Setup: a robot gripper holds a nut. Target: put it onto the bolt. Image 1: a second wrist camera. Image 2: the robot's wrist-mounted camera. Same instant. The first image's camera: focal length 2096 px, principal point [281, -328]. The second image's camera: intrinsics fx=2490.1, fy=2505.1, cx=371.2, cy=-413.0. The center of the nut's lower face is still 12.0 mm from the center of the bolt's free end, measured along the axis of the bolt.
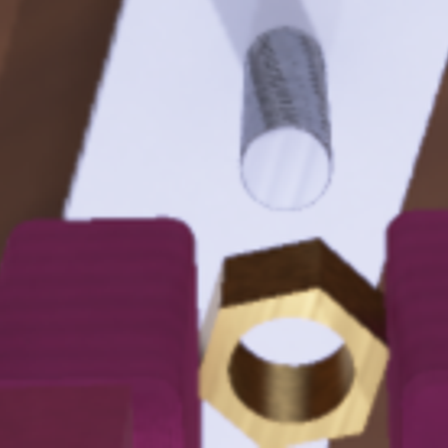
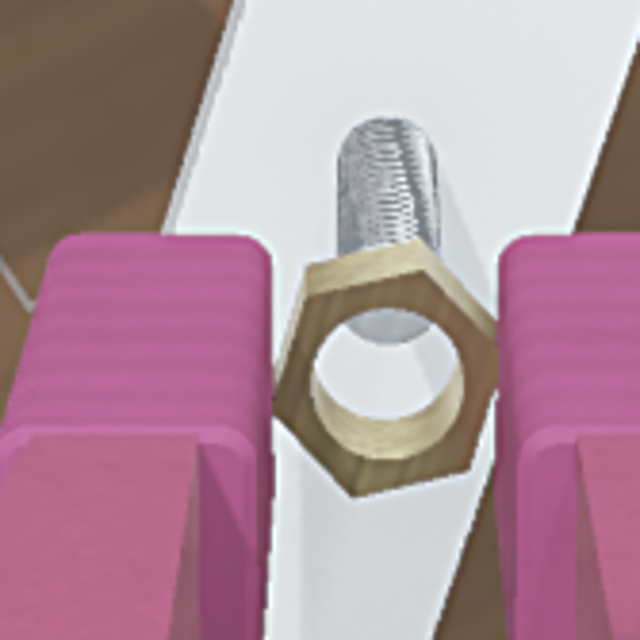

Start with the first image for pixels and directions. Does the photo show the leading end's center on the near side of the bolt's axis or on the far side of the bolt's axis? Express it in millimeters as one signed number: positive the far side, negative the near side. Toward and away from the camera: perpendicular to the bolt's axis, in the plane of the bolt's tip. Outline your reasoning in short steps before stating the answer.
The first image: leading end at [292, 313], bolt at [286, 169]
The second image: leading end at [384, 346], bolt at [388, 296]
Let g be the gap along the axis, d the offset away from the first image's camera, and s the offset to the right in the first image
s ≈ 0.3 mm
In the first image it looks 8.0 mm out along the axis: 0.41 g + 0.91 d = 8.0
In the second image it looks 2.3 mm out along the axis: 0.44 g - 0.9 d - 0.03 s = 2.3
Solving: g = 12.1 mm, d = 3.3 mm
So: +3.3

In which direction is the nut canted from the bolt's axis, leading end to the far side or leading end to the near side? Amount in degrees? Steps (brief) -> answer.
If it were straight, the nut would be seen about 28° from end-on
It's seen about 36° from end-on
Its tail end leans 36 - 28 = 8° to the far side, so its leading end points to the near side
So: Near side, 8 degrees
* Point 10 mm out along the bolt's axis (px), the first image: [286, 241]
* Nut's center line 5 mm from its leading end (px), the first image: [291, 370]
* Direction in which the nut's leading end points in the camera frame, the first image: [0.02, -0.33, 0.94]
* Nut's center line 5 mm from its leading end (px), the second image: [387, 383]
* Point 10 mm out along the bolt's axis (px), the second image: [389, 391]
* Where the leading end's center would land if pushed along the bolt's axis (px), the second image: [383, 235]
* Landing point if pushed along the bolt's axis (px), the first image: [291, 220]

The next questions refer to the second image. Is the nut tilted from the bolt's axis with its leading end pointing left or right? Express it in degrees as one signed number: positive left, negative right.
+1
